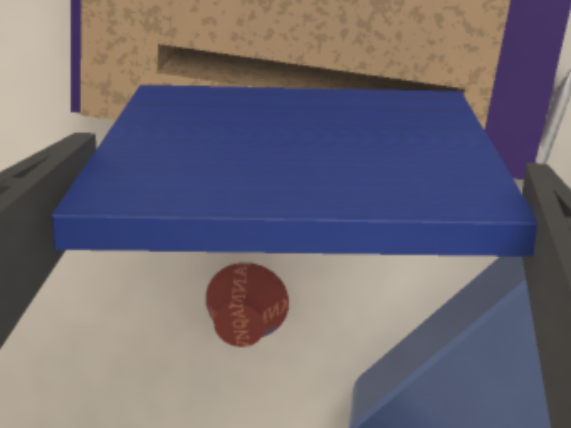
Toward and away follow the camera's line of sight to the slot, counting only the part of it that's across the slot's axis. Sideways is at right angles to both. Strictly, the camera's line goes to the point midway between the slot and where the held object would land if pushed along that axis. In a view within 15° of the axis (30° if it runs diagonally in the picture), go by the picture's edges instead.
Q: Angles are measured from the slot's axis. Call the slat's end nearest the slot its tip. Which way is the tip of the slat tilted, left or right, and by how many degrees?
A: Left, 6 degrees
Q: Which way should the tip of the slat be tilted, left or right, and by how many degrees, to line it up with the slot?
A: Right, 6 degrees
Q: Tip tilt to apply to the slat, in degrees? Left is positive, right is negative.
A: -6°
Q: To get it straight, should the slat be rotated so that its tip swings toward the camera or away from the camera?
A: Toward the camera
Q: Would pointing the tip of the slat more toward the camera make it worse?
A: No
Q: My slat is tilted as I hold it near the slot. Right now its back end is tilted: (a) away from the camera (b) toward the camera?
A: b
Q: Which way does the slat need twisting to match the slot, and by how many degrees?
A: Clockwise, 5°
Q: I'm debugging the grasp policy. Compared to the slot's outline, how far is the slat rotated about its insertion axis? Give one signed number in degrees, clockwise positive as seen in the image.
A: -5°
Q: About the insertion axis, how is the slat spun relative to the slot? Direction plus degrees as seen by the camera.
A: CCW 5°
